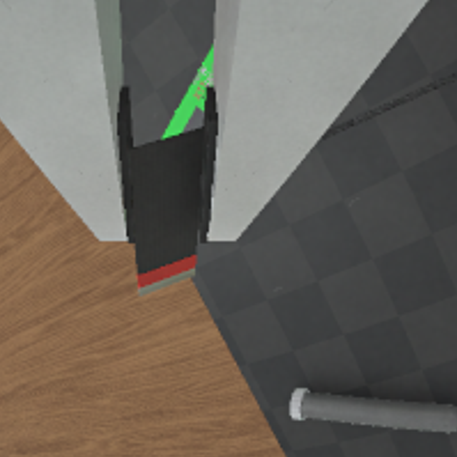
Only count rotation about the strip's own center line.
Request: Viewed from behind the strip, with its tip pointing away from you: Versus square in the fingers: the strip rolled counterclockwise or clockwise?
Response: counterclockwise
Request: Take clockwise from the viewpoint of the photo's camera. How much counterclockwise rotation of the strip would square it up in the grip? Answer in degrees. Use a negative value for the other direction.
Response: -24
